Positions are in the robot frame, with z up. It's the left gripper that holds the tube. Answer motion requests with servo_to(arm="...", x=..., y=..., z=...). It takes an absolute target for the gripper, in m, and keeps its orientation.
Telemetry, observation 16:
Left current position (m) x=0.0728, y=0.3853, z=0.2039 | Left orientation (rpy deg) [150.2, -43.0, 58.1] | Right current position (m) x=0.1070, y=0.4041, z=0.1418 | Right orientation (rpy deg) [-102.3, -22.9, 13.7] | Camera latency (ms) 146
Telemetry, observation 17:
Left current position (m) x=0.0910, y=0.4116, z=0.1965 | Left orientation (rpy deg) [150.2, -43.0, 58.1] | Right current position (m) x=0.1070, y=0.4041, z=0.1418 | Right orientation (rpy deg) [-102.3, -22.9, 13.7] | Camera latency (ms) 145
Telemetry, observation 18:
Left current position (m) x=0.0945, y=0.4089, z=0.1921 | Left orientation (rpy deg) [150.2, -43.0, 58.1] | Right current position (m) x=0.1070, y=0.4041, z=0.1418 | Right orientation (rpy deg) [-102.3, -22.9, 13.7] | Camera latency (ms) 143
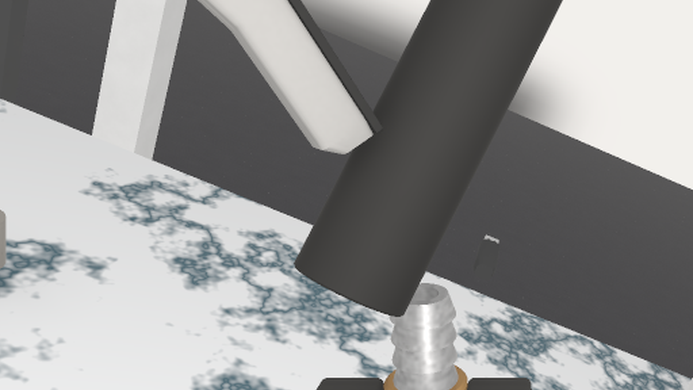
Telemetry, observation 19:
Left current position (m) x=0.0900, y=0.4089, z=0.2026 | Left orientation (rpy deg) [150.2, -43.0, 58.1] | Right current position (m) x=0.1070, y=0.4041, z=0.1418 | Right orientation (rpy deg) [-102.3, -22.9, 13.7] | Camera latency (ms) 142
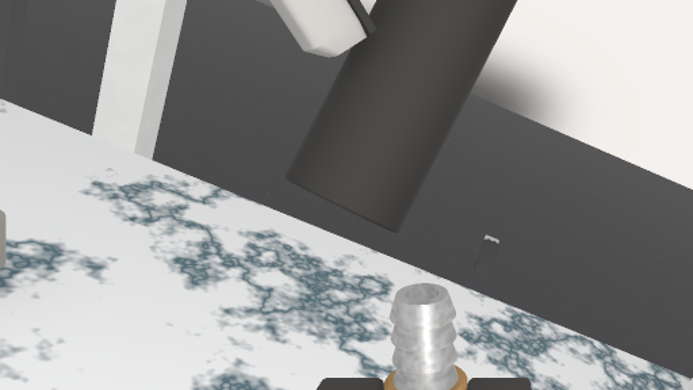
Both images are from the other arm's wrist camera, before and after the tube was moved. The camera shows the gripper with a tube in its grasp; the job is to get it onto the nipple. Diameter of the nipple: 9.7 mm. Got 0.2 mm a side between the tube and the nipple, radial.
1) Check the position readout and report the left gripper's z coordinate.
0.2026
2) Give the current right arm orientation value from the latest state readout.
[-102.3, -22.9, 13.7]
